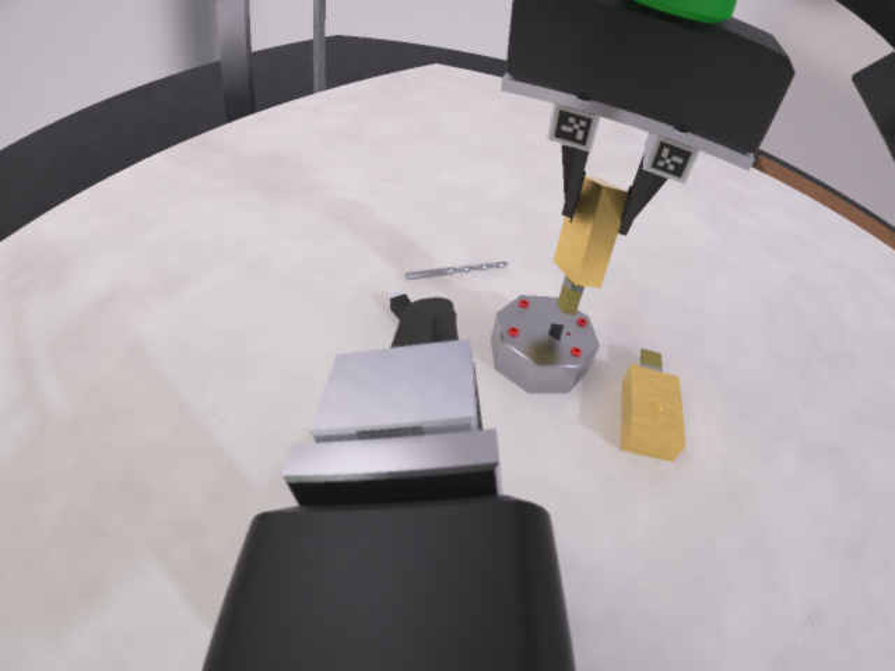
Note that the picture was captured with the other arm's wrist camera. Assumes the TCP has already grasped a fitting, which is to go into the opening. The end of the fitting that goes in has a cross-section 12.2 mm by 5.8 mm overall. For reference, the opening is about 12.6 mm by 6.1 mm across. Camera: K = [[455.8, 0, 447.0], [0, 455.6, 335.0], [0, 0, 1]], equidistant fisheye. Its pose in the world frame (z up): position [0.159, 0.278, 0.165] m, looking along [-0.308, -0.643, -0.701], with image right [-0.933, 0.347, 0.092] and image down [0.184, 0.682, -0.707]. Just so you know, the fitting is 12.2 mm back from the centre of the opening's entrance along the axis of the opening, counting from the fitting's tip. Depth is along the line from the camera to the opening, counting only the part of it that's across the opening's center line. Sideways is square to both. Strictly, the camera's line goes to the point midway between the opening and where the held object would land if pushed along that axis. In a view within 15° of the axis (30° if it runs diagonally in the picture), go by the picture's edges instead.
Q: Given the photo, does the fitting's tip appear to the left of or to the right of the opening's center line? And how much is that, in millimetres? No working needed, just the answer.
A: 0.8 mm right

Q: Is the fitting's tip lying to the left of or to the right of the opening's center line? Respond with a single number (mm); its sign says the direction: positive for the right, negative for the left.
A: 0.8

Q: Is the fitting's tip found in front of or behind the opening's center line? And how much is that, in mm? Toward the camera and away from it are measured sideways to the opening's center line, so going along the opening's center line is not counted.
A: 2.2 mm behind

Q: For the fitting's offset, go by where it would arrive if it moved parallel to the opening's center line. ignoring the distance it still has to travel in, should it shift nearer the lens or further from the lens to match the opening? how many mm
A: nearer the lens, 2.2 mm

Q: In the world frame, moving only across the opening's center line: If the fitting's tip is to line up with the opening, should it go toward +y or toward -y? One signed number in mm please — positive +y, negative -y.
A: 1.1

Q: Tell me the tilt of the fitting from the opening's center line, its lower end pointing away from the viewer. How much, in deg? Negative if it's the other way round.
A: -16

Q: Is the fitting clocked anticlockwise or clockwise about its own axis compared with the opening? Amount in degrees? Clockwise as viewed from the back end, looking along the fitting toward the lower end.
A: 27 deg anticlockwise

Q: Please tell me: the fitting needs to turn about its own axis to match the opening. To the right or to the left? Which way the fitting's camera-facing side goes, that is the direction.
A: Left

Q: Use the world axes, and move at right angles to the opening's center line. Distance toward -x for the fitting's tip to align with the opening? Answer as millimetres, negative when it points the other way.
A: -2.1

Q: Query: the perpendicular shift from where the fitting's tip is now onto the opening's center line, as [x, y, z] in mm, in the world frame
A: [2.1, 1.1, 0.0]

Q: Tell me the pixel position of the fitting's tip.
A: (565,309)

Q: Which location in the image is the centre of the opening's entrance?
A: (556,330)

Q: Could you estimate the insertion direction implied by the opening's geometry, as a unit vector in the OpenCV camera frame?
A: [-0.09, 0.71, 0.70]

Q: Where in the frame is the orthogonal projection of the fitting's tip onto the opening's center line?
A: (562,311)

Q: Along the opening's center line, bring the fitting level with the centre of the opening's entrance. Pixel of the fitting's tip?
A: (558,328)
